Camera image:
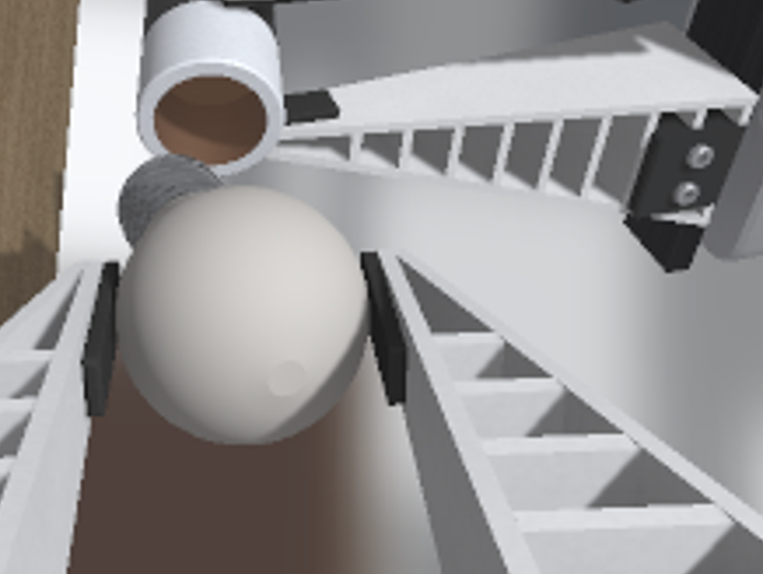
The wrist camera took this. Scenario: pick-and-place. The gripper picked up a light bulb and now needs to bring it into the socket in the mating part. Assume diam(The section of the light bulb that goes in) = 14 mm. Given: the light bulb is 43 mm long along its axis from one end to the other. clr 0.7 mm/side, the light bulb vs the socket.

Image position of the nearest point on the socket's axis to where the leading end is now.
(210, 174)
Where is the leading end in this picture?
(168, 202)
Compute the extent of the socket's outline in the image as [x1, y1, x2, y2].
[153, 75, 267, 165]
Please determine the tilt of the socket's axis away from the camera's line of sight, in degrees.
37°
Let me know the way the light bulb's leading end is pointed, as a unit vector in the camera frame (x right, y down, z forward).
[-0.31, -0.29, 0.91]
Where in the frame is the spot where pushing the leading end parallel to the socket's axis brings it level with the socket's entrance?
(170, 149)
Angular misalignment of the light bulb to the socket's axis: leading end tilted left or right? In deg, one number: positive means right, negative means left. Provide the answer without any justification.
-16
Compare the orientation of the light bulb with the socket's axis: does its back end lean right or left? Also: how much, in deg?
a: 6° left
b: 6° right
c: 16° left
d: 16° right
d
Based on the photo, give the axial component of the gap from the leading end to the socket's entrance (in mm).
10.9 mm
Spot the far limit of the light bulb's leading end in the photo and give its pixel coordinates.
(172, 249)
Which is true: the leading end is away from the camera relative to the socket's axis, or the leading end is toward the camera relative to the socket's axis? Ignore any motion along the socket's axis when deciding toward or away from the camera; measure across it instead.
away
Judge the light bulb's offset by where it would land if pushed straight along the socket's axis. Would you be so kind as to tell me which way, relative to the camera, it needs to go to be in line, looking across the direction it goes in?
Toward the camera
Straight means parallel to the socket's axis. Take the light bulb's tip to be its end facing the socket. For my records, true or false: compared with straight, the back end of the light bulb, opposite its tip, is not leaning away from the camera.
True
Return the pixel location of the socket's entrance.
(210, 121)
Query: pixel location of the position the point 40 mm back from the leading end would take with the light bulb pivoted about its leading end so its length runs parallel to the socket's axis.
(156, 481)
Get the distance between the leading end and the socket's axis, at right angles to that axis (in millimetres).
7.2 mm
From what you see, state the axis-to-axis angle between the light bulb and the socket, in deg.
25°
